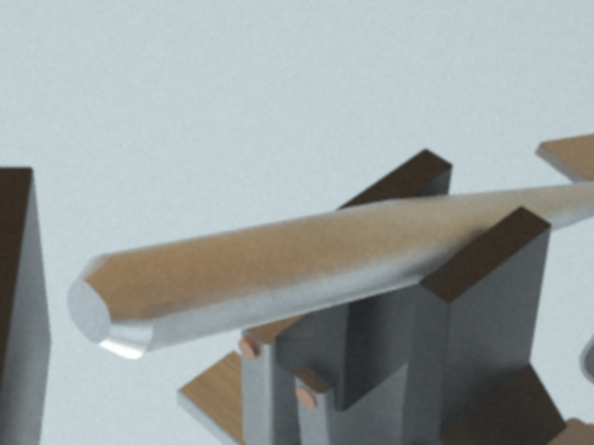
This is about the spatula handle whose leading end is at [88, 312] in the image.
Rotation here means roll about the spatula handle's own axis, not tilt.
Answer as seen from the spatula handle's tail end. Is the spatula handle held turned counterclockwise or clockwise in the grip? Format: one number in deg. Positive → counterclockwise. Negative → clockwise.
+6
